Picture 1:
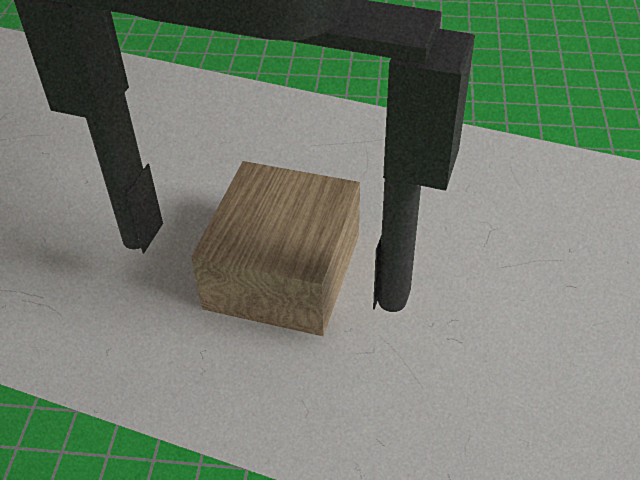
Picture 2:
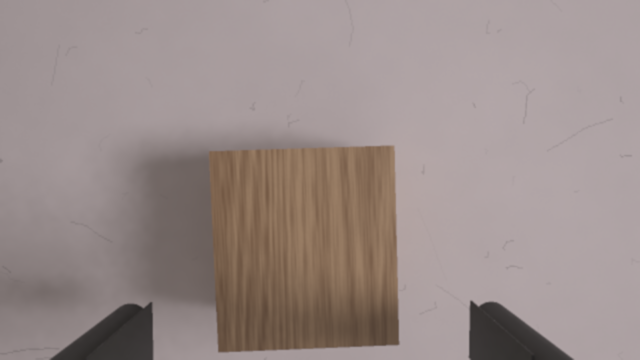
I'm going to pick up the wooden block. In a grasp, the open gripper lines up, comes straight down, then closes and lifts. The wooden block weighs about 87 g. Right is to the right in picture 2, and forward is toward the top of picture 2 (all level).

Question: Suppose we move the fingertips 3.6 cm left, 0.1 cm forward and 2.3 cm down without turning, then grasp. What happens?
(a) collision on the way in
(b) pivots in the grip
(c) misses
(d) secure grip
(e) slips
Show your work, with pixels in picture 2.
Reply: Open fingertips: (84, 302) and (354, 301)
Their height above the table: 1.2 cm
Way in: a finger hits the wooden block at (363, 300).
Answer: a

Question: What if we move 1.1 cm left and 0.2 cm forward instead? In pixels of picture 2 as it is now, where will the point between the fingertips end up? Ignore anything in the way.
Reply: (278, 323)

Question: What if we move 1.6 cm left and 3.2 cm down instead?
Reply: (273, 296)
